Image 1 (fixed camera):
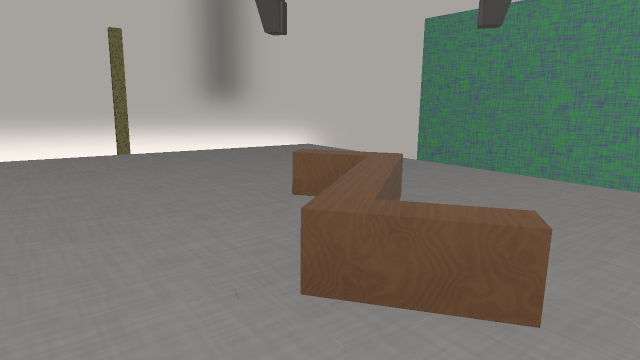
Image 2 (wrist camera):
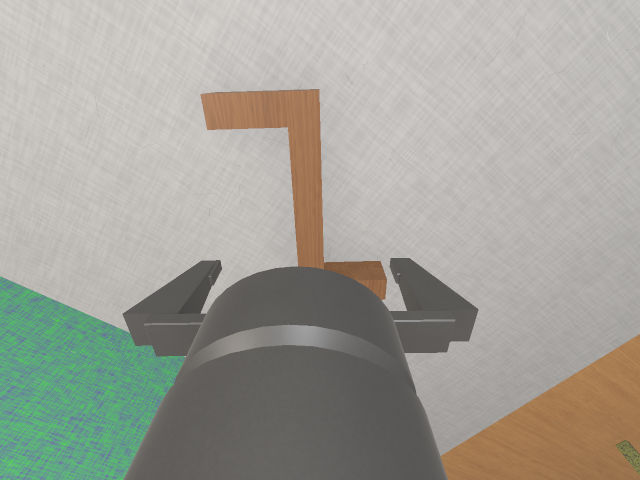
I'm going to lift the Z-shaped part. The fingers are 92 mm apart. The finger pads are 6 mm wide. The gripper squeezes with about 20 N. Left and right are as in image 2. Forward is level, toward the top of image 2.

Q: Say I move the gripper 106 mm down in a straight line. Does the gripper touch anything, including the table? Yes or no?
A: Yes
